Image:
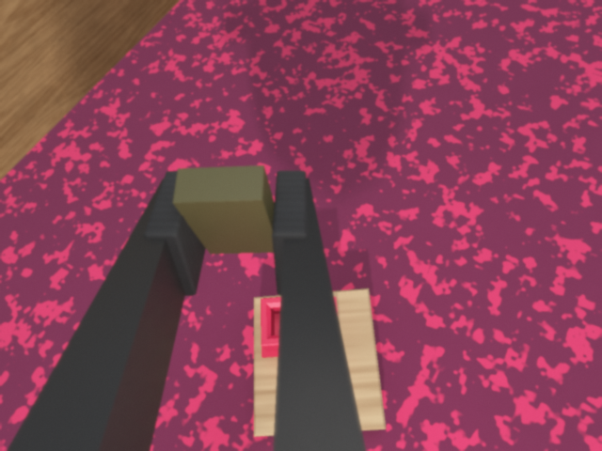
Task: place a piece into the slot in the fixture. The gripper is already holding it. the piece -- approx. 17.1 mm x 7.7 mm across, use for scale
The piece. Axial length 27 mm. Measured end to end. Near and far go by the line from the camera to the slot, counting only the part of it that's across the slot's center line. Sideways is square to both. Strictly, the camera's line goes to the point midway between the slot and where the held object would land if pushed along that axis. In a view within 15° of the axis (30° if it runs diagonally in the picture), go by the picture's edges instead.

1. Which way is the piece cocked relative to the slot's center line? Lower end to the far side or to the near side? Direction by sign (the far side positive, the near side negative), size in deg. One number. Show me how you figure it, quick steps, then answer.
Lower end at (245, 239)
20 mm back along its center line: (227, 200)
If it were straight, that would be at (224, 199)
The difference has a component of 2.0 px to the near side
At about 4.09 px/mm, that's 2.0 / 4.09 = 0.5 mm
Its rear end leans asin(0.5 / 20) = 1° that way, so its lower end points to the far side
=> 1

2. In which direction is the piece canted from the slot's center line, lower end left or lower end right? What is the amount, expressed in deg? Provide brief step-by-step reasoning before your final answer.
Lower end at (245, 239)
20 mm back along its center line: (227, 200)
If it were straight, that would be at (224, 199)
The difference has a component of 1.5 px right
At about 4.89 px/mm, that's 1.5 / 4.89 = 0.3 mm
Its rear end leans asin(0.3 / 20) = 1° that way, so its lower end points left
=> 1 degree left

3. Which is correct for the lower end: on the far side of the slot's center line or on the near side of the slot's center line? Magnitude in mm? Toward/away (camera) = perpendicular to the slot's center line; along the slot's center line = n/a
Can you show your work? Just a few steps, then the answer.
Lower end at (245, 239), slot at (296, 318)
Gap along the axis ≈ 68.8 mm
Pushed straight in, it lands at (283, 310)
Its miss has a component of 13.1 px to the far side
Scale that way ≈ 2.5 px/mm
Offset = 13.1 / 2.5 = 5.2 mm
=> 5.2 mm to the far side

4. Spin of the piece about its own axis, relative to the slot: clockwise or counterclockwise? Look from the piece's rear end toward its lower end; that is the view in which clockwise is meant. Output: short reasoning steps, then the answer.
Across its lower end, its midline runs from (211, 239) to (280, 238)
Matched to the slot, that would run from (211, 241) to (280, 236)
So it's rolled about 3° clockwise
=> clockwise

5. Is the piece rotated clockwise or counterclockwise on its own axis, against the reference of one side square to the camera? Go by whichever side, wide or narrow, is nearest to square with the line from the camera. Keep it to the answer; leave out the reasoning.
clockwise

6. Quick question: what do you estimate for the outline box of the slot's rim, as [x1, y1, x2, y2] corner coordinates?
[270, 302, 324, 334]

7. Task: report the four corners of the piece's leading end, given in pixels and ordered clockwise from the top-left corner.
(213, 226), (280, 224), (279, 252), (210, 254)

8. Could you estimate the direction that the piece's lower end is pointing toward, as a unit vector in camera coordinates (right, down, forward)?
[0.07, 0.42, 0.90]

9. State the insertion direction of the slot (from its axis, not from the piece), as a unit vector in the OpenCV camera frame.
[0.10, 0.44, 0.89]
